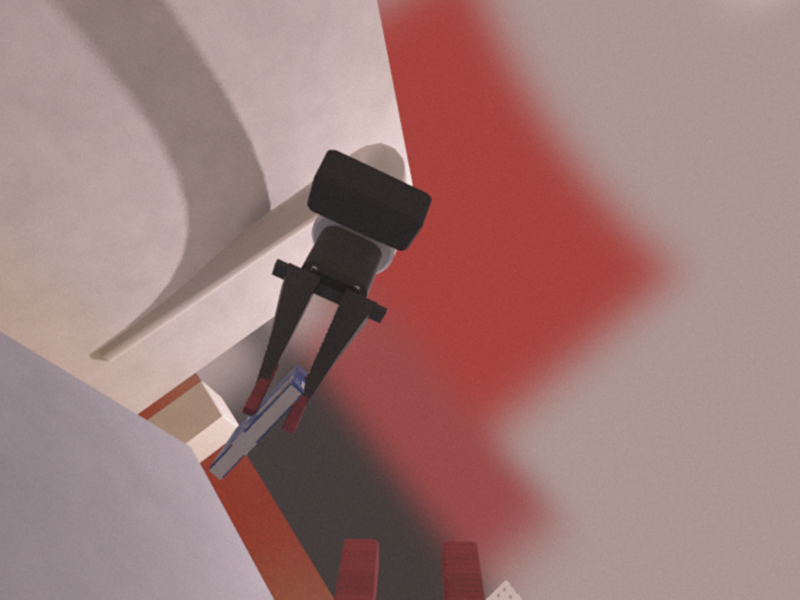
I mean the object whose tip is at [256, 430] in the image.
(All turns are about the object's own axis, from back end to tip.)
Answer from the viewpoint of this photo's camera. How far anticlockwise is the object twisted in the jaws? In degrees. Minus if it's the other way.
-19
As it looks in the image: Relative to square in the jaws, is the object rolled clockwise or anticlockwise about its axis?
Clockwise
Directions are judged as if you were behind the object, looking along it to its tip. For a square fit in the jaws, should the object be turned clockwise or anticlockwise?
Clockwise
